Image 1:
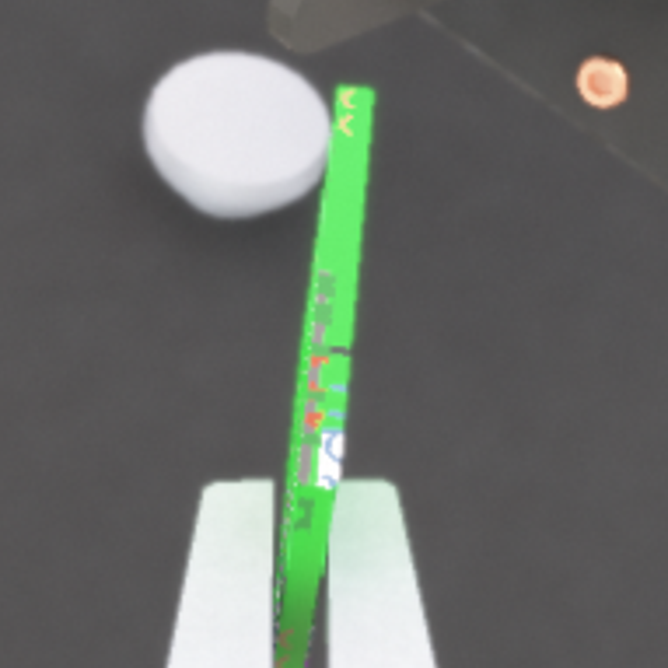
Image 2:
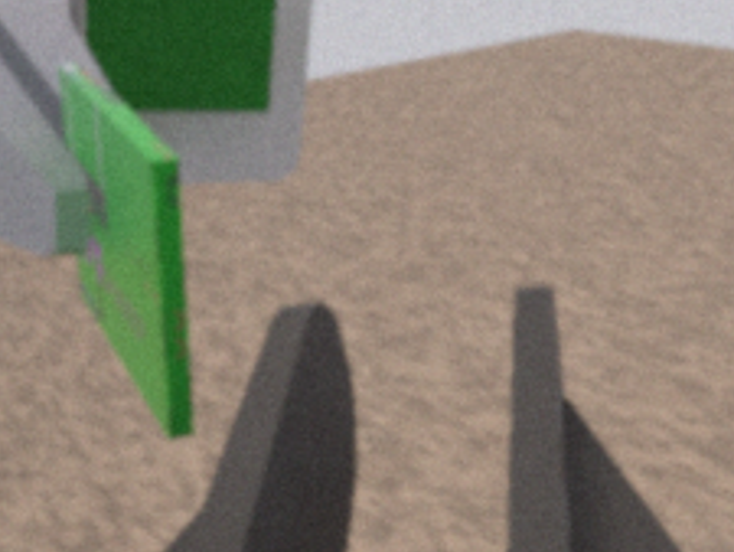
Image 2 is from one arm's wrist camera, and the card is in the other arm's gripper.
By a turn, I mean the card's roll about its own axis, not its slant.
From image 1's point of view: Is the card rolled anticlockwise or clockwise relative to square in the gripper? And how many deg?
6° clockwise
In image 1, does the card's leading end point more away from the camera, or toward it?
away
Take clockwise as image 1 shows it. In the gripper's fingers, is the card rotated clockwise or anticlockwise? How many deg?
6° clockwise
